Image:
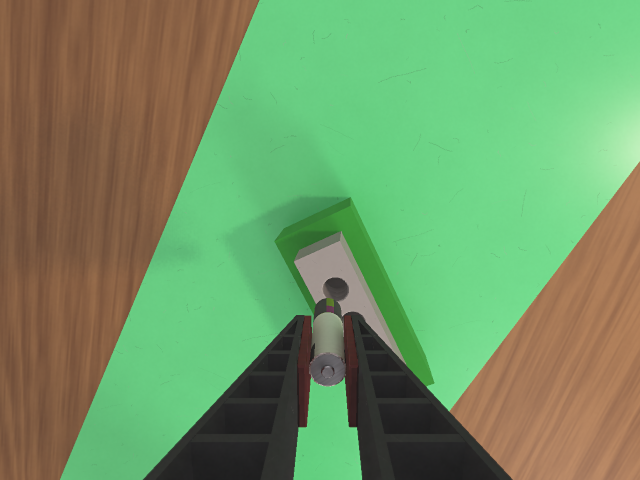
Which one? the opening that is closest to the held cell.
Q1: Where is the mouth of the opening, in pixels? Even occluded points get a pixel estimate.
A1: [335, 289]
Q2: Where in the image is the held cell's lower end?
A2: [327, 310]
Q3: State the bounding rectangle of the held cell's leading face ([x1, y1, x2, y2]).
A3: [314, 298, 340, 322]
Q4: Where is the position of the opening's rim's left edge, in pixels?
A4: [322, 287]
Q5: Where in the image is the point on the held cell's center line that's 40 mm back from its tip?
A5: [327, 362]
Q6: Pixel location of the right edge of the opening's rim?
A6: [348, 291]
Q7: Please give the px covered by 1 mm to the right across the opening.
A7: 2.1
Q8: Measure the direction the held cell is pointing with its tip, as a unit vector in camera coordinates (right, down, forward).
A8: [0.00, -0.19, 0.98]
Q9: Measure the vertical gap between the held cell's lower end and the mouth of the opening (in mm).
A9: 32.3 mm
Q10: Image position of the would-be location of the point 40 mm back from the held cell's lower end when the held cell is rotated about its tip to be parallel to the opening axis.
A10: [318, 372]
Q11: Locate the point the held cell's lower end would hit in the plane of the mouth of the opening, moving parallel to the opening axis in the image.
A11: [332, 279]
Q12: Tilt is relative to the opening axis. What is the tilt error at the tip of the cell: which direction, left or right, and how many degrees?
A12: Left, 3°
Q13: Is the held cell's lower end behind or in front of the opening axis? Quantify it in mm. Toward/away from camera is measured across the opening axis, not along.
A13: in front, 4.7 mm
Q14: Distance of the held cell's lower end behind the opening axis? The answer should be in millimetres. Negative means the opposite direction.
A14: -4.7
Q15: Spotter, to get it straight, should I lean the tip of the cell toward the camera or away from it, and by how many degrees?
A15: Toward the camera, 5°
